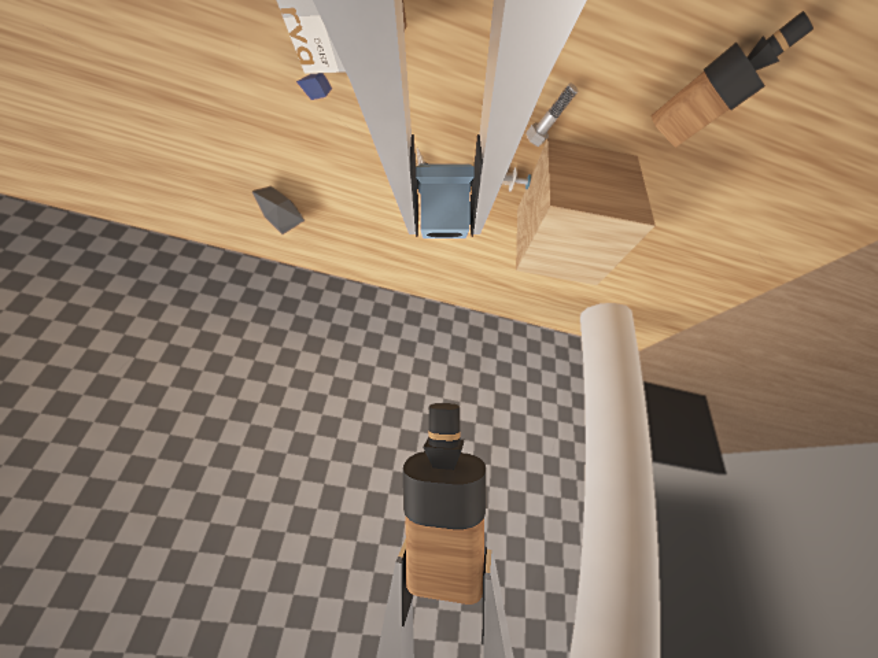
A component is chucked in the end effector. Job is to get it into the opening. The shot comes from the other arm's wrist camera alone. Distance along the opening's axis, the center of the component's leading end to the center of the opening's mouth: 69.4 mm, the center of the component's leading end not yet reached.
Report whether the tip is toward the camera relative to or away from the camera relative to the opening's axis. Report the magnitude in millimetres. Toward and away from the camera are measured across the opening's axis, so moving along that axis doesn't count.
Unclear from this view: probably between 0.0 mm and 11.0 mm away. I'd look again from closer, or from another side.
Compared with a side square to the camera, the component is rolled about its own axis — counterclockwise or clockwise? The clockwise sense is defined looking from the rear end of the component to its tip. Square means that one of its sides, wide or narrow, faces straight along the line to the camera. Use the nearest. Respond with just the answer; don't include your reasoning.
Counterclockwise
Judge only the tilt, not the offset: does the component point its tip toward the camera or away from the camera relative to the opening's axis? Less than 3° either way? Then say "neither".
neither
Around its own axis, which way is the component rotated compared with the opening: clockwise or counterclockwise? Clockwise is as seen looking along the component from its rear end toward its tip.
Counterclockwise
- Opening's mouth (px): (444, 234)
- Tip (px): (444, 406)
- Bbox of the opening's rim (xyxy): [427, 232, 462, 237]
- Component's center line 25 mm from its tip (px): (444, 464)
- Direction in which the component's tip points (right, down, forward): [-0.01, -1.00, -0.06]
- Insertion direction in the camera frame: [0.00, -1.00, -0.08]
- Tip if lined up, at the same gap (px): (444, 408)
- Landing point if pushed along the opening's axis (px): (444, 236)
